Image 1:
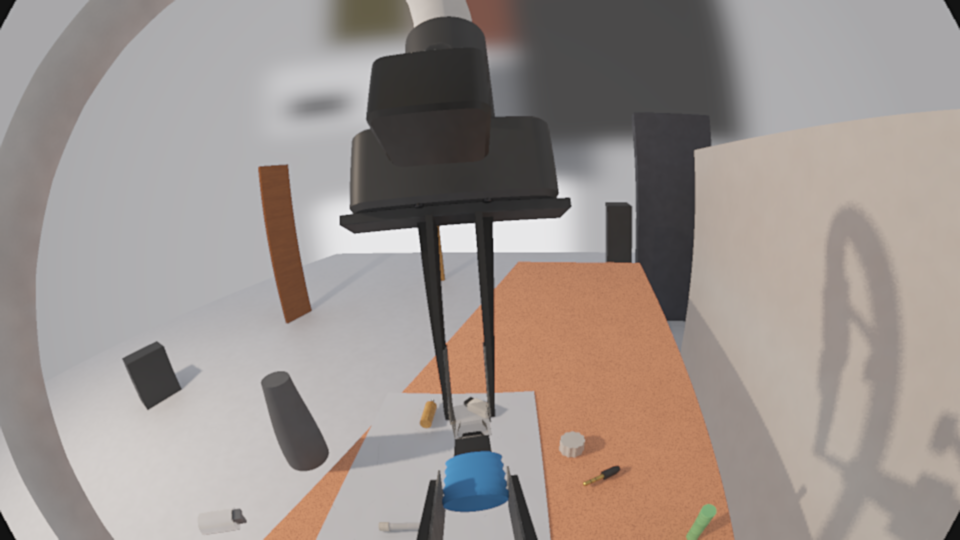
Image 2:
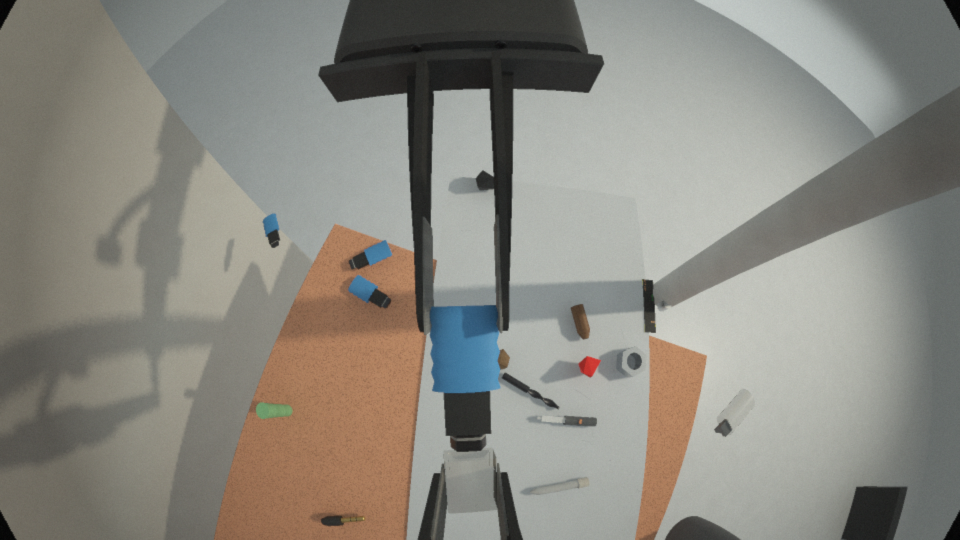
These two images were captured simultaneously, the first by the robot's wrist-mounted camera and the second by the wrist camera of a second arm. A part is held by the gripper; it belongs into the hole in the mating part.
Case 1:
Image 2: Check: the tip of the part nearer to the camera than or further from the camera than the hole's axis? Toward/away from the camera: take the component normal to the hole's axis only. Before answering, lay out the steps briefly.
Image 2: leading end at [468, 449], hole at [469, 454]
Image 1: leading end at [472, 435], hole at [471, 430]
Let g be the gap along the axis, d the offset away from image 2's camera, and s the offset to the right in image 2
s ≈ -0.1 mm
In image 2 it looks 2.2 mm out along the axis: 0.9 g + 0.44 d = 2.2
In image 1 it looks 3.1 mm out along the axis: 0.45 g + 0.89 d + 0.07 s = 3.1
Solving: g = 1.0 mm, d = 3.0 mm
So: further
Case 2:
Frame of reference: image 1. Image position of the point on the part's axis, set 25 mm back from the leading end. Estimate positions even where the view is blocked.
[473, 461]
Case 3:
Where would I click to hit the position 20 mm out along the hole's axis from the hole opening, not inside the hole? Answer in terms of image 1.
[472, 449]
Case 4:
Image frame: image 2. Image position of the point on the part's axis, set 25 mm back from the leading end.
[466, 387]
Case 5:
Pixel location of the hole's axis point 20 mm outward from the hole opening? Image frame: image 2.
[467, 405]
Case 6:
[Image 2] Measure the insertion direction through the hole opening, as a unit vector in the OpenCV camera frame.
[0.03, 0.99, -0.10]
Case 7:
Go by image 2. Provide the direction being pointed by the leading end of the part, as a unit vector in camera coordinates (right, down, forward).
[0.03, 0.99, -0.10]
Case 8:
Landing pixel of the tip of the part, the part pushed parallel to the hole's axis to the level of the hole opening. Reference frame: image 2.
[468, 451]
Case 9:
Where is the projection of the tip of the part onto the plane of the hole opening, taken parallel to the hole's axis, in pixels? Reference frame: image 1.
[472, 434]
